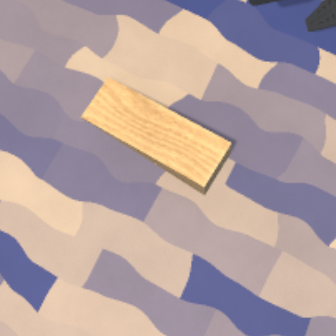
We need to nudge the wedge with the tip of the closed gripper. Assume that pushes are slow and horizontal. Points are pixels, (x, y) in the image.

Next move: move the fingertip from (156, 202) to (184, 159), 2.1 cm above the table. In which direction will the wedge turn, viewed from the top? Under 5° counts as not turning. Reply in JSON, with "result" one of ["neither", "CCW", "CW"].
{"result": "CCW"}
